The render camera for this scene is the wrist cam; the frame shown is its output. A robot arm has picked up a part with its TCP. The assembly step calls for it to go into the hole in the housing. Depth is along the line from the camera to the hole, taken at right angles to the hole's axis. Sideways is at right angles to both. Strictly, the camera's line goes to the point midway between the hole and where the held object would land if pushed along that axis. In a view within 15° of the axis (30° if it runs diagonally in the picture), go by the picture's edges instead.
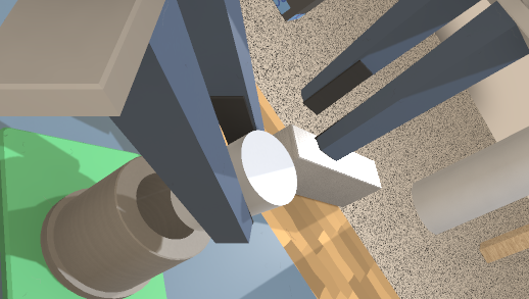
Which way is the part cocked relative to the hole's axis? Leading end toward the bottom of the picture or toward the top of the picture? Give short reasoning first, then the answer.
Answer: Leading end at [197, 200]
30 mm back along its center line: [266, 169]
If it were straight, that would be at [265, 161]
The difference has a component of 7.3 px toward the bottom of the picture
At about 3.36 px/mm, that's 7.3 / 3.36 = 2.2 mm
Its tail end leans asin(2.2 / 30) = 4° that way, so its leading end points toward the top of the picture
Final answer: Up

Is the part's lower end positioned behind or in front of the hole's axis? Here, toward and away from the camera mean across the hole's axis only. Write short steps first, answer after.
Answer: Leading end at [197, 200], hole at [169, 205]
Gap along the axis ≈ 8.9 mm
Pushed straight in, it lands at [179, 211]
Its miss has a component of 5.7 px away from the viewer
Scale that way ≈ 2.29 px/mm
Offset = 5.7 / 2.29 = 2.5 mm
Final answer: Behind

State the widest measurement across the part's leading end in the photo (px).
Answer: 64 px

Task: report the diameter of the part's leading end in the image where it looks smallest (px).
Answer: 47 px

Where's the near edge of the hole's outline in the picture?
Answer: [143, 219]

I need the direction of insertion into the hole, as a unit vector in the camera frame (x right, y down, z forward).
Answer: [-0.82, 0.41, 0.40]

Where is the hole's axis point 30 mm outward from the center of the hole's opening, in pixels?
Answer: [233, 167]

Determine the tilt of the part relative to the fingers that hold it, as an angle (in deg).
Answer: 58°

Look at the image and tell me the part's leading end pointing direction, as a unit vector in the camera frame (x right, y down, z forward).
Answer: [-0.84, 0.33, 0.42]

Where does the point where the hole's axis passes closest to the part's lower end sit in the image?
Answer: [187, 194]
